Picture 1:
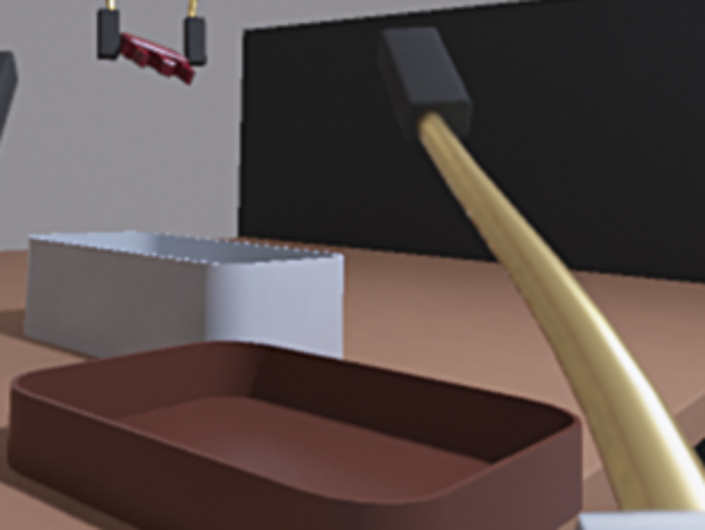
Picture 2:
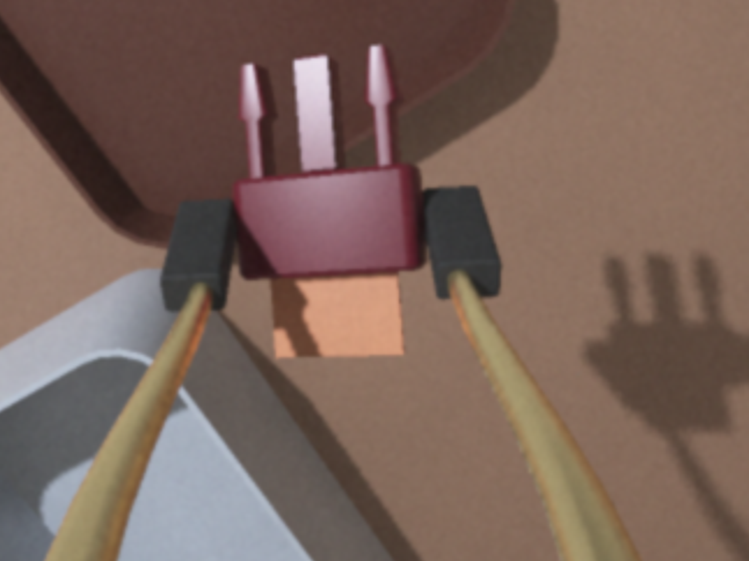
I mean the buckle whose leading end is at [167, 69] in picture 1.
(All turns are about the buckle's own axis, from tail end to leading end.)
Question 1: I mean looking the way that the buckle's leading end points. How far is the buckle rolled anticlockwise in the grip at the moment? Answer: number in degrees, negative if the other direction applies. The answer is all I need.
16
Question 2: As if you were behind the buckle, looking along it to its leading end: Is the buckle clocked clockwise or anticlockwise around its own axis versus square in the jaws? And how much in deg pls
16° anticlockwise
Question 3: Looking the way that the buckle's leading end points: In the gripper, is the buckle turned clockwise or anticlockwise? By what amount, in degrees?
16° anticlockwise
